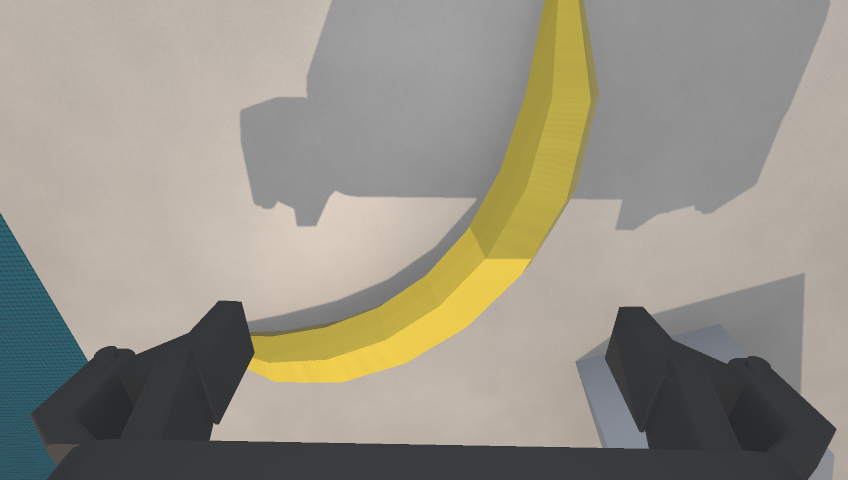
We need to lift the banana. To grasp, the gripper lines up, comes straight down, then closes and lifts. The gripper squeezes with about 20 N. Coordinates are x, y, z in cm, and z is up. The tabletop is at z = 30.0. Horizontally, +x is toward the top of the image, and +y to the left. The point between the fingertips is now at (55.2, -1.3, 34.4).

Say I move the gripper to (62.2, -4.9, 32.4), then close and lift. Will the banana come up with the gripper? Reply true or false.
false

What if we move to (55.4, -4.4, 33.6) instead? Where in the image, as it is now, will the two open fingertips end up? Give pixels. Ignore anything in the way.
(359, 309) and (707, 314)

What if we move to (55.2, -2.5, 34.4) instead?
(292, 328) and (655, 333)

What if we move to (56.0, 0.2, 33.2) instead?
(210, 281) and (554, 285)
